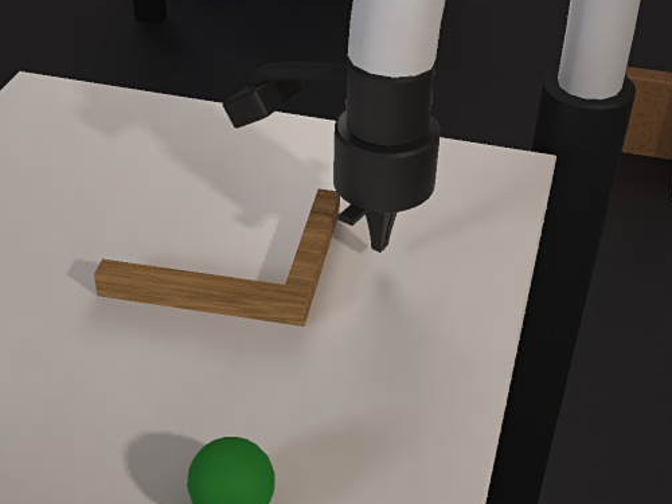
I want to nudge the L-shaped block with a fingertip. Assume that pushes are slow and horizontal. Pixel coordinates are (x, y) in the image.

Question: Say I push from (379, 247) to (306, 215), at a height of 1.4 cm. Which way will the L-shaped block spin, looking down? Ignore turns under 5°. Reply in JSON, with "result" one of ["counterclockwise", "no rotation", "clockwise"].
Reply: {"result": "counterclockwise"}
